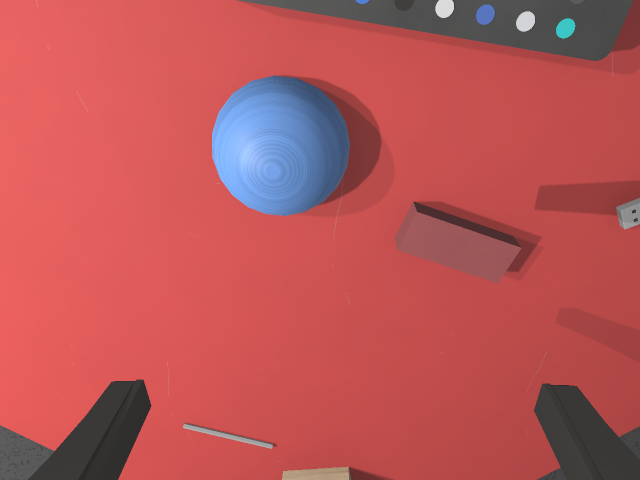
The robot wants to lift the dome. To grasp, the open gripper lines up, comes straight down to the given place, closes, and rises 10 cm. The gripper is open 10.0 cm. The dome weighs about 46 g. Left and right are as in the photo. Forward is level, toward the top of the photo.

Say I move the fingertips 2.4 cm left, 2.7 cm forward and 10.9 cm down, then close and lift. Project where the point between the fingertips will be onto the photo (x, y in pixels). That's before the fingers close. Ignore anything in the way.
(285, 157)

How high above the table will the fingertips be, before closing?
2.0 cm

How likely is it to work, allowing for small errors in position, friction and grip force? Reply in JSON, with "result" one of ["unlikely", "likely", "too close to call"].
{"result": "unlikely"}

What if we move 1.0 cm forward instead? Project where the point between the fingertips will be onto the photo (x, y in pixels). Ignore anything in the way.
(340, 365)

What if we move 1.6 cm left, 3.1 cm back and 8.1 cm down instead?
(301, 299)

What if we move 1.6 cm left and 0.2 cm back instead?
(276, 397)

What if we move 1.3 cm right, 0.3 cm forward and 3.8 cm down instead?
(377, 295)

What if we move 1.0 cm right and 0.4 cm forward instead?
(377, 384)

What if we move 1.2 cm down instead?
(339, 360)

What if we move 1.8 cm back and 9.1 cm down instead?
(337, 264)
